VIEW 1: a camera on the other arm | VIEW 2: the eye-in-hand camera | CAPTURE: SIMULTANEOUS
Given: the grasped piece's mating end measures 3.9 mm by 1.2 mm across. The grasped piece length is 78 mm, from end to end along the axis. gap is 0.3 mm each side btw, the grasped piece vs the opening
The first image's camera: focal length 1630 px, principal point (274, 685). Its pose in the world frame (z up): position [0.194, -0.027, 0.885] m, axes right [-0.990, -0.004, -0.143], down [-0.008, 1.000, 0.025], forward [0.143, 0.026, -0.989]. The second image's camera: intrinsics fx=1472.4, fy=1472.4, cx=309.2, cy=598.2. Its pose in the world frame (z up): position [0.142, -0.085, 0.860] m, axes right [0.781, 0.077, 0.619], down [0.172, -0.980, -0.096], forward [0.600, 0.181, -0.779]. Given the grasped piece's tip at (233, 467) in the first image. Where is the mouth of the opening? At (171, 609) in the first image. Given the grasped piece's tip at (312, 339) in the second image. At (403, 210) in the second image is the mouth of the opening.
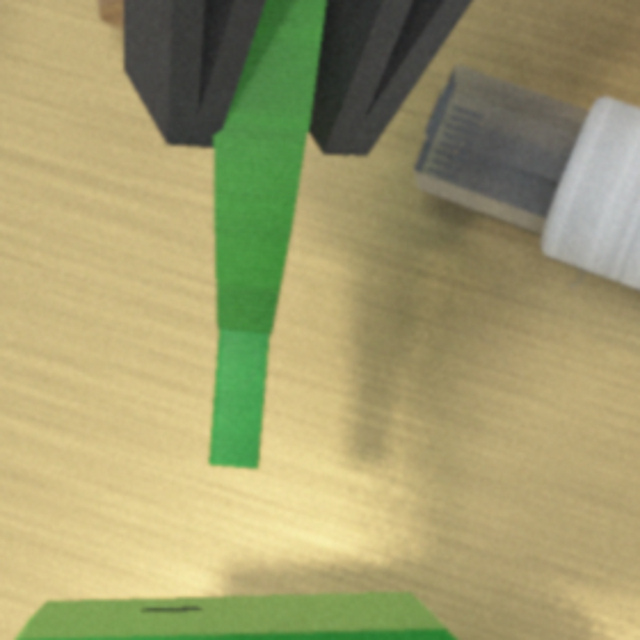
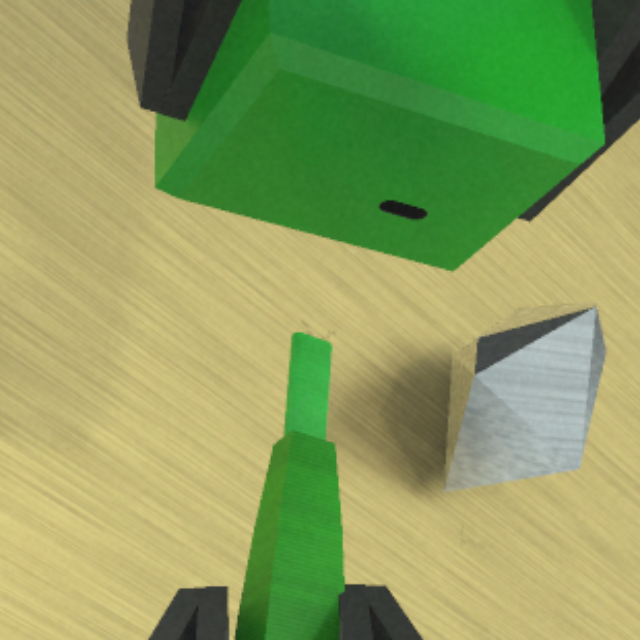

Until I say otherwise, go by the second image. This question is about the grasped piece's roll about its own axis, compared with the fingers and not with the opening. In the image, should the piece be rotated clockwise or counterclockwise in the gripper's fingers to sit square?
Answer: counterclockwise
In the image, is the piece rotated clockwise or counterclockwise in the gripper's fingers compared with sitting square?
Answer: clockwise
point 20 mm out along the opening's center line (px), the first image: (163, 321)
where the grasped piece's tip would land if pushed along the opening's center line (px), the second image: (309, 242)
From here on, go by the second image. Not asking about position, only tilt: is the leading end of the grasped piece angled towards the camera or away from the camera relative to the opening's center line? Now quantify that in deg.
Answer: away, 3°
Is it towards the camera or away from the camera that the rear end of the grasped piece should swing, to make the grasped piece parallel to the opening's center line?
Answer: away
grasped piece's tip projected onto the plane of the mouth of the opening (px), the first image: (236, 593)
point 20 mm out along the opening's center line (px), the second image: (413, 426)
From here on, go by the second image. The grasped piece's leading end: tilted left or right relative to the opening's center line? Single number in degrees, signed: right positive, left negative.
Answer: 5
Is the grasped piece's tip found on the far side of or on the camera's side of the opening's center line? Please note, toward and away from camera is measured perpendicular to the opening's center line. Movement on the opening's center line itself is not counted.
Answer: far side
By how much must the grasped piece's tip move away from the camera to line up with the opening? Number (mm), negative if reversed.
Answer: -4.5
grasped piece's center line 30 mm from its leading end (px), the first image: (267, 46)
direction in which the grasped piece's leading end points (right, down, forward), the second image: [0.07, -0.93, 0.35]
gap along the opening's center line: 9.5 mm
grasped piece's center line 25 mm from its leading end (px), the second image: (291, 612)
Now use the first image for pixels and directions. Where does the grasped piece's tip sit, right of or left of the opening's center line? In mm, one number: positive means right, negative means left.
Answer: 4.8
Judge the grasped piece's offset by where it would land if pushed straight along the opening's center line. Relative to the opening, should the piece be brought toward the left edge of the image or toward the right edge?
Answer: It should be brought toward the left edge.
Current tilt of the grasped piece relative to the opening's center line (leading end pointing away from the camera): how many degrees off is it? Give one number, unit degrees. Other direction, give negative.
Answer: 0
